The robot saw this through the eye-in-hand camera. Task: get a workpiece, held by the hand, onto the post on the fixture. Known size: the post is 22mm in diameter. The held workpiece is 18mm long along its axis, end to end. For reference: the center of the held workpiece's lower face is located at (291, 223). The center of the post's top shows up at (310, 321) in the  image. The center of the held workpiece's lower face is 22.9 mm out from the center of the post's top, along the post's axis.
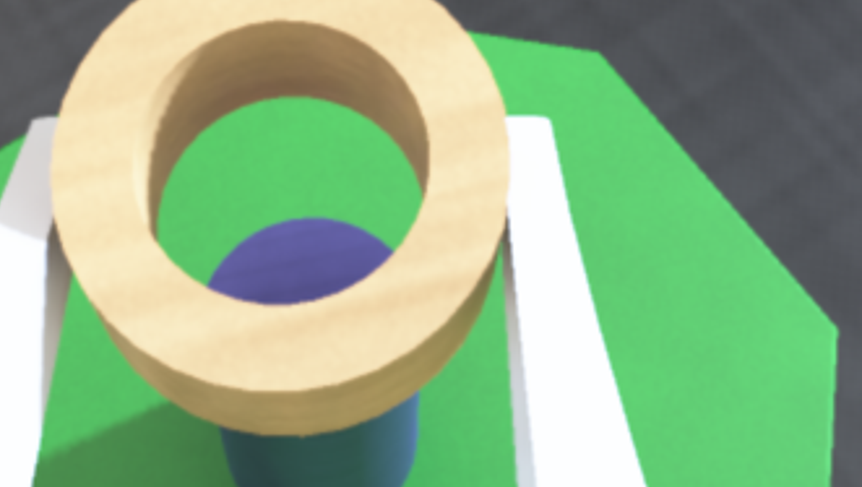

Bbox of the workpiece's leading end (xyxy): [84, 32, 497, 434]
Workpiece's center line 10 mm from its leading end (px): (286, 189)
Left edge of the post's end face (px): (198, 334)
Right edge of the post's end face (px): (421, 308)
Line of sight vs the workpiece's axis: 17 degrees
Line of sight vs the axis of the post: 21 degrees
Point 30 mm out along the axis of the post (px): (297, 192)
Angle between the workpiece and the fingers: 54 degrees
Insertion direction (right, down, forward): [0.00, 0.56, 0.83]
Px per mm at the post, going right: 10.2
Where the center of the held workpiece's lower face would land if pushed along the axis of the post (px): (301, 319)
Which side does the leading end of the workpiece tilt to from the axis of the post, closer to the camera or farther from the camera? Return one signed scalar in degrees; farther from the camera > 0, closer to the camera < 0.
7
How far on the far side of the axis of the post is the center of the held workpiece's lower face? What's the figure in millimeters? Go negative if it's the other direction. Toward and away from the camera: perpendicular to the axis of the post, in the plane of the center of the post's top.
0.3
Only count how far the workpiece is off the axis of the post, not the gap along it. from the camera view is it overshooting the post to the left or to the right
to the left
